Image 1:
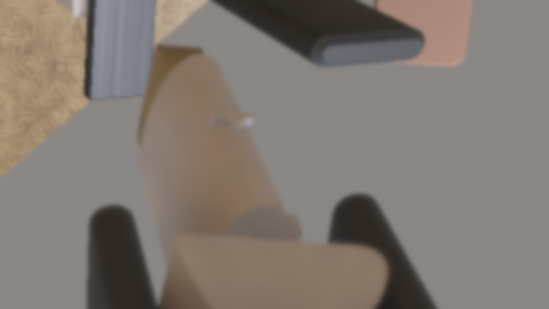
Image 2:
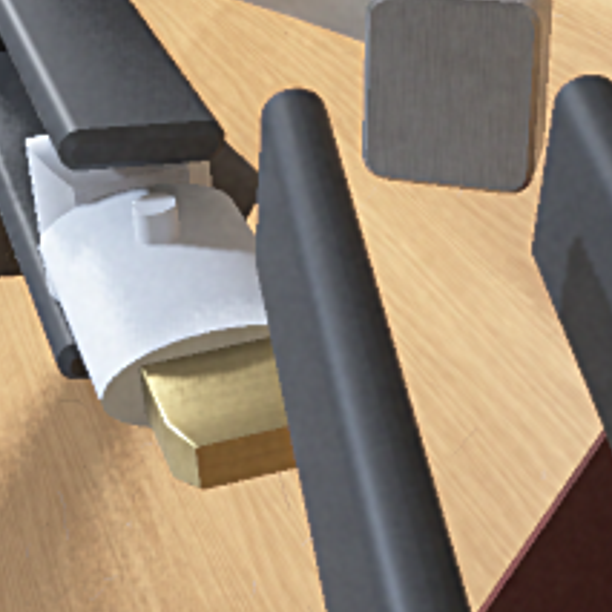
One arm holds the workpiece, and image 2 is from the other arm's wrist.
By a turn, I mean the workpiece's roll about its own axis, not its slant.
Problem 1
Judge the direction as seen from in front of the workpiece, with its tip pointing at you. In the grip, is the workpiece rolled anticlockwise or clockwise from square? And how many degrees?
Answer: Anticlockwise, 8 degrees
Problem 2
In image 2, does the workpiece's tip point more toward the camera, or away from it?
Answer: Toward
